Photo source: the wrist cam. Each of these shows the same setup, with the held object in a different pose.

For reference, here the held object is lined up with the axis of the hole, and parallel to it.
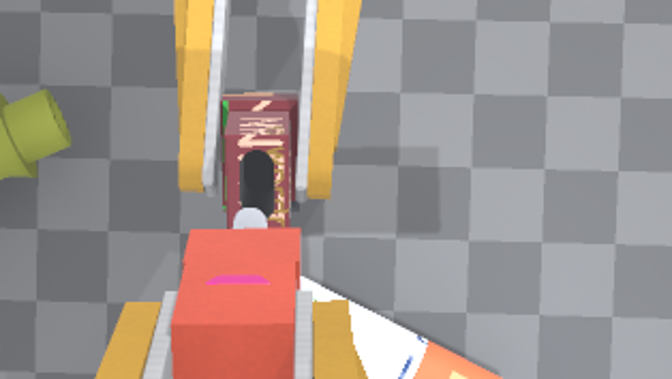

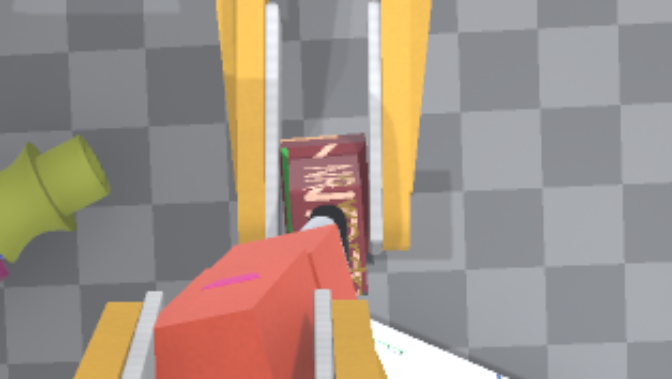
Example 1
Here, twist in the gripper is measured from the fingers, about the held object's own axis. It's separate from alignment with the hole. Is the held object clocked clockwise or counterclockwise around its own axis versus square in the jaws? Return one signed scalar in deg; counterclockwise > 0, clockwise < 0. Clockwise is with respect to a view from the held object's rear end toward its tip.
16
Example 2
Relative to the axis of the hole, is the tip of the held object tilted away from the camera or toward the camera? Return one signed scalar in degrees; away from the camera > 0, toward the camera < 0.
2
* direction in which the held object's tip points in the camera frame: [0.26, -0.33, 0.91]

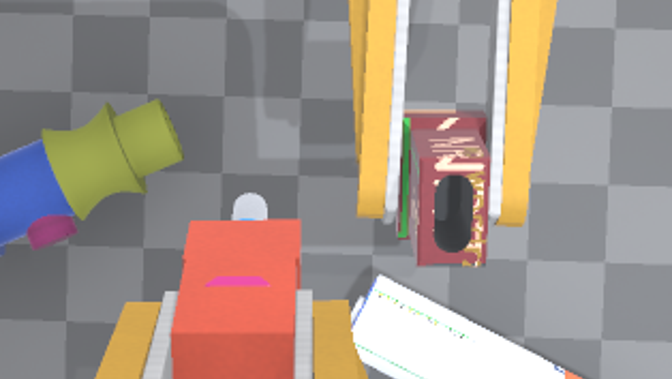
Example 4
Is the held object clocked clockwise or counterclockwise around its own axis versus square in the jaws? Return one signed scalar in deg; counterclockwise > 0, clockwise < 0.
0
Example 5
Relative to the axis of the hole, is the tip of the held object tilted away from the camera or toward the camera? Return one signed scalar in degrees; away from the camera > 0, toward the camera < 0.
-3
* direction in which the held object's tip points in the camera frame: [0.01, -0.41, 0.91]

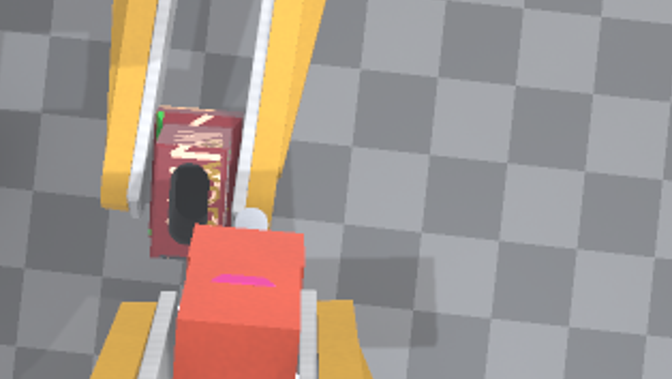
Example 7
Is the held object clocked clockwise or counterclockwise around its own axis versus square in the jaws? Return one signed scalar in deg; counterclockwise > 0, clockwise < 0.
-6
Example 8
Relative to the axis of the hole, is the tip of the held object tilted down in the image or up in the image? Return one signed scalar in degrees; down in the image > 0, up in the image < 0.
-4
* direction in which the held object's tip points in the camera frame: [0.01, -0.36, 0.93]
